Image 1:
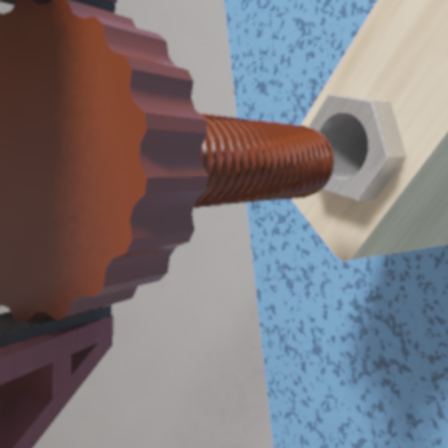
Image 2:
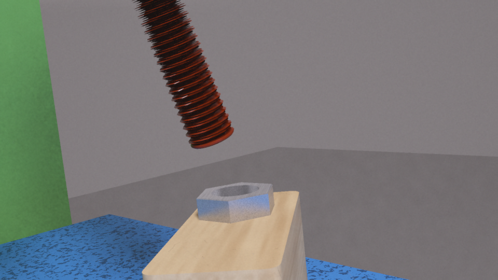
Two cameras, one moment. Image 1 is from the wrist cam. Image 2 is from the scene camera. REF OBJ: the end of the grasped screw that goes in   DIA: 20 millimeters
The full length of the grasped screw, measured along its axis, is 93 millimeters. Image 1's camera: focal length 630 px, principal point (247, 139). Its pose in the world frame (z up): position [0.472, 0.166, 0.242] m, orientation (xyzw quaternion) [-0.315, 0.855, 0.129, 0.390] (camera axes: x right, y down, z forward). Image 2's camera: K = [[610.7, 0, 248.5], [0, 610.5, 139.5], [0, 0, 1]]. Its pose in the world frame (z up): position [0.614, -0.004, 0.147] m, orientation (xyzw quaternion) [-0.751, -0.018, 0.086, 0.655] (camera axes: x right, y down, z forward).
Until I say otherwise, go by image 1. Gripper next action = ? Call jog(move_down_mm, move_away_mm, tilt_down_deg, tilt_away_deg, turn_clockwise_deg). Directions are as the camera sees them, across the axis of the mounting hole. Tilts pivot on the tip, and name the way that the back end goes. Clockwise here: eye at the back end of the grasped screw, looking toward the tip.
jog(-4.7, 5.2, 1, 17, 0)
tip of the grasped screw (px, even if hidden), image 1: (302, 161)
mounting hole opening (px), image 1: (341, 145)
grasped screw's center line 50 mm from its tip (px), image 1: (194, 159)
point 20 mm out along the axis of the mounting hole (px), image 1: (295, 144)
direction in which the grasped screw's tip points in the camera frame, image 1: [0.52, 0.04, 0.85]
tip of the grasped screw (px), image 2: (212, 139)
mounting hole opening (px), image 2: (235, 190)
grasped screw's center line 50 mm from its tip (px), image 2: (167, 25)
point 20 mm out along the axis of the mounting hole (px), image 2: (230, 143)
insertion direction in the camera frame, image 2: [0.11, 0.99, 0.13]
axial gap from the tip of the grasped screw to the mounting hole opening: 23 mm
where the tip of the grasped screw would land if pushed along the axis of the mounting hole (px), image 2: (218, 191)
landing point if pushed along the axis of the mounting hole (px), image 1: (355, 161)
